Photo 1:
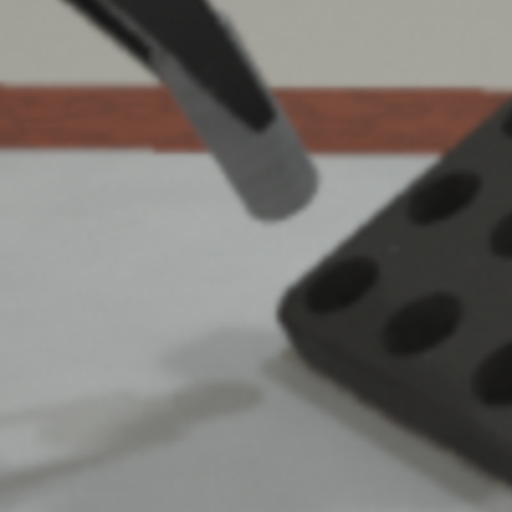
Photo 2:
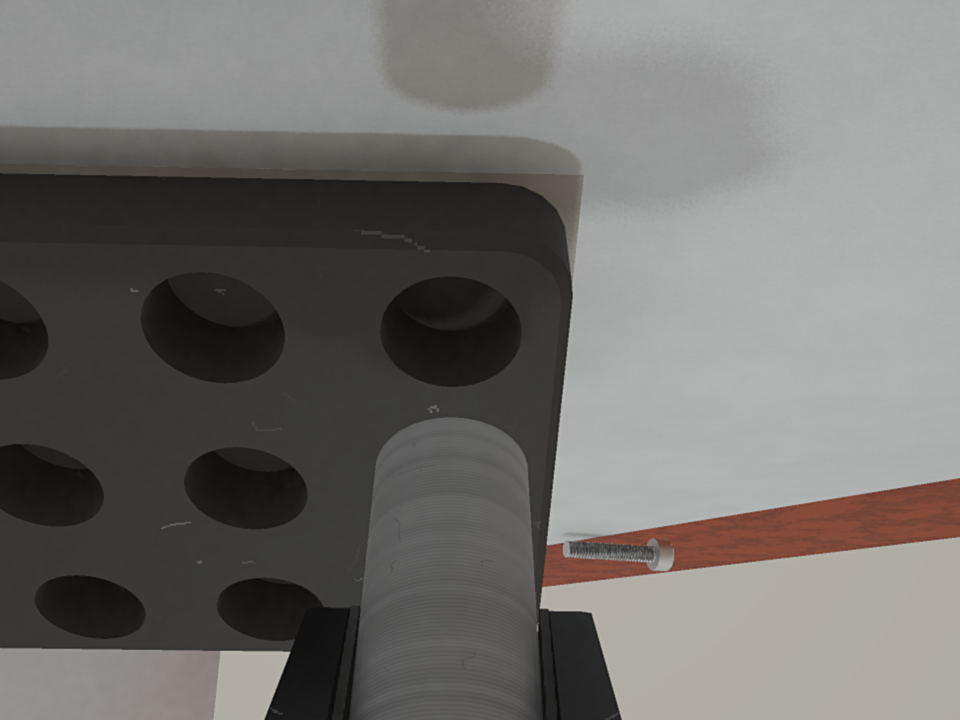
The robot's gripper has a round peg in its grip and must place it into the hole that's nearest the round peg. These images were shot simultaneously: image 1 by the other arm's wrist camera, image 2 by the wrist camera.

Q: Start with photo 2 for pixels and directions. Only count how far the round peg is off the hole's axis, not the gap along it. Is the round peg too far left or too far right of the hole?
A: right
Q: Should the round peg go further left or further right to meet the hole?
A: left
